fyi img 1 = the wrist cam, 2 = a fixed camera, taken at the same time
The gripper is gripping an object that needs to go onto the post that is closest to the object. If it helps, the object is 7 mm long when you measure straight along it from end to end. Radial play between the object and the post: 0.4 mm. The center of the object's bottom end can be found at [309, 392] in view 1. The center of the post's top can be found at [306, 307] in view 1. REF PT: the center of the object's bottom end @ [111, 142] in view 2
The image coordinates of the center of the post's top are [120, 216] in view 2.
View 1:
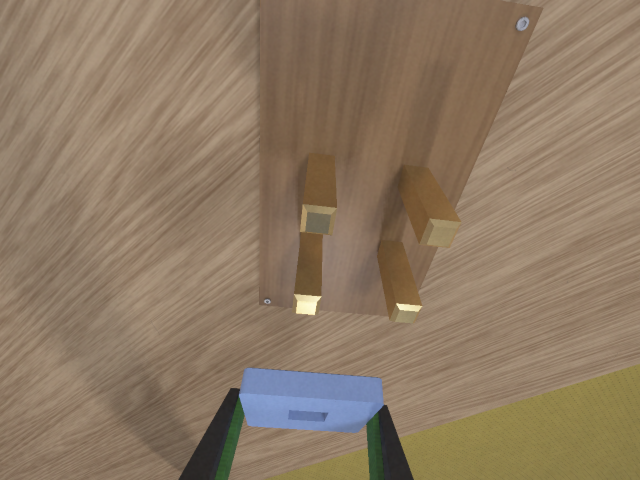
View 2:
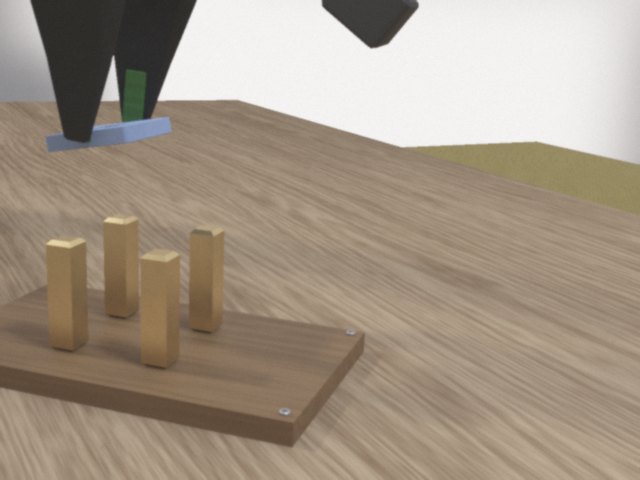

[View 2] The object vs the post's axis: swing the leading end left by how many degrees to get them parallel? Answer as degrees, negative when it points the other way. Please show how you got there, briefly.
Leading end at [111, 142]
10 mm back along its center line: [107, 120]
If it were straight, that would be at [111, 120]
The difference has a component of 3.7 px left
At about 2.28 px/mm, that's 3.7 / 2.28 = 1.6 mm
Its rear end leans asin(1.6 / 10) = 9° that way, so its leading end points right
So: 9
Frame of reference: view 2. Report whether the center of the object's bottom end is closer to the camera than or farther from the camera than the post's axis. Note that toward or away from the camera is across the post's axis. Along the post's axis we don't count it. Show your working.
View 2: leading end at [111, 142], post at [120, 216]
View 1: leading end at [309, 392], post at [306, 307]
Let g be the gap along the axis, d the offset away from view 2's camera, and s the offset to the right in view 2
s ≈ -3.7 mm
In view 2 it looks 33.8 mm out along the axis: 0.97 g + 0.24 d = 33.8
In view 1 it looks 3.0 mm across the axis (right is positive): -0.88 d - 0.48 s = 3.0
Solving: g = 35.2 mm, d = -1.4 mm
So: Closer
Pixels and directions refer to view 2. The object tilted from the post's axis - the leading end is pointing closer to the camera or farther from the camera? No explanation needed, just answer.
Closer
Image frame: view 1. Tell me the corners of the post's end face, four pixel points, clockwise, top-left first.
[297, 300], [316, 302], [314, 314], [296, 313]
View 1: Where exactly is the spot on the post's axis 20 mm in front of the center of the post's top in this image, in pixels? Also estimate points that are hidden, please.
[303, 349]
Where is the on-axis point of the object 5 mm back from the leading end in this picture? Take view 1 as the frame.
[307, 408]
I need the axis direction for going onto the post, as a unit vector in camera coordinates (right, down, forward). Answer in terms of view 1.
[0.00, -0.60, 0.80]
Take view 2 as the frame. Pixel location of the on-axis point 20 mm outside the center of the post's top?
[120, 174]
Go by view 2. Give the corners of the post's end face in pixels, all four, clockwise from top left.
[108, 217], [117, 213], [133, 215], [124, 219]
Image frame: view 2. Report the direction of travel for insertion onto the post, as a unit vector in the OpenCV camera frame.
[-0.05, 0.96, 0.26]
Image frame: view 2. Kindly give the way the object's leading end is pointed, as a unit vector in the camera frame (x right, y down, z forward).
[0.13, 0.97, 0.19]
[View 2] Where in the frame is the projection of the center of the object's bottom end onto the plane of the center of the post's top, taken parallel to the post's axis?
[112, 217]
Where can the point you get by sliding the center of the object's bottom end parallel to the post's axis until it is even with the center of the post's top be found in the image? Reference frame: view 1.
[312, 312]
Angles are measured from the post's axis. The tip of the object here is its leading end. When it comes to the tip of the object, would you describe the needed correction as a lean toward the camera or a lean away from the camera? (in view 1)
Away
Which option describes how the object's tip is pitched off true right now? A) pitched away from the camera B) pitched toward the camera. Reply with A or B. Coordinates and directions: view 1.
B
